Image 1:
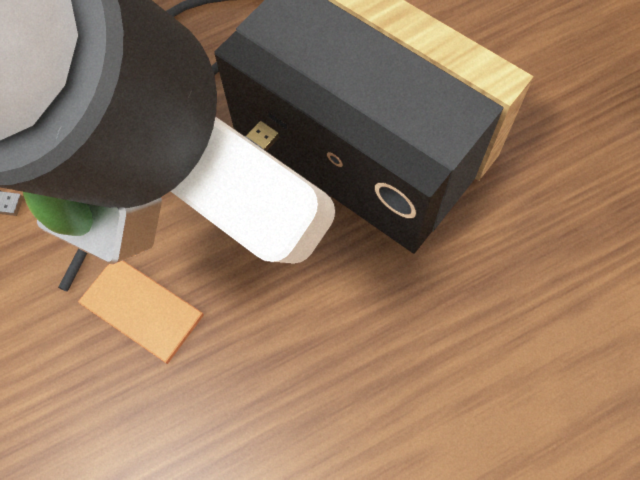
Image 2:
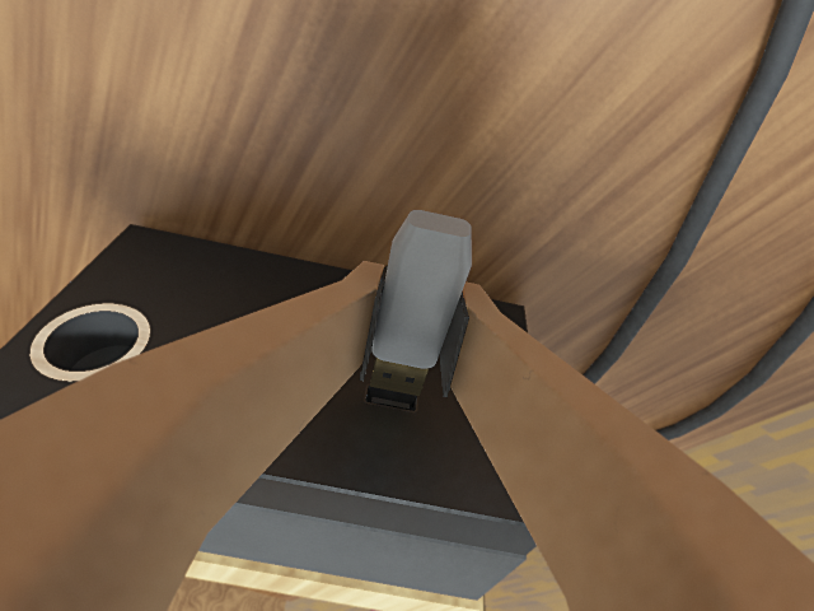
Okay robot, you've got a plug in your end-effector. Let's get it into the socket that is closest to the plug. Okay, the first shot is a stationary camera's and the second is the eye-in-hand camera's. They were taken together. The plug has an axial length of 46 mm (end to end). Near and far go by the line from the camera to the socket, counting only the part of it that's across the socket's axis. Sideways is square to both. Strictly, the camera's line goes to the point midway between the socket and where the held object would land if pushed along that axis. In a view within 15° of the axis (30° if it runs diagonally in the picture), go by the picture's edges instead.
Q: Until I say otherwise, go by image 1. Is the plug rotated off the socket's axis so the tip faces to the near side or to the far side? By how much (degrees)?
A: 0°

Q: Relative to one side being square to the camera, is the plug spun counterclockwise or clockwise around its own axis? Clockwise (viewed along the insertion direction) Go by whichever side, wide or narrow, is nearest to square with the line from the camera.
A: counterclockwise
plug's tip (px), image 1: [270, 128]
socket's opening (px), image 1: [277, 120]
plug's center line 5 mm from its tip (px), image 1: [263, 135]
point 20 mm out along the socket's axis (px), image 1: [252, 148]
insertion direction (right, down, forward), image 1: [0.62, -0.73, 0.29]
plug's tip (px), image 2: [395, 384]
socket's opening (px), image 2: [391, 397]
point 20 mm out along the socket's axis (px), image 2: [405, 346]
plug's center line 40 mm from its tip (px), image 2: [431, 252]
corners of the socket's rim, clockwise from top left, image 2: [368, 384], [417, 394], [415, 411], [365, 401]
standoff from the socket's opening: 6.0 mm
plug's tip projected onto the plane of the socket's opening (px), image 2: [392, 398]
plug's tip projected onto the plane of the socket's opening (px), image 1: [277, 120]

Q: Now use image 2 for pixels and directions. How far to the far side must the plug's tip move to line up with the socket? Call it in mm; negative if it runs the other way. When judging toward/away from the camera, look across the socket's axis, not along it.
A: 0.0

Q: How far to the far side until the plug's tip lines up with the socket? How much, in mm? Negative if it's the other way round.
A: 0.0
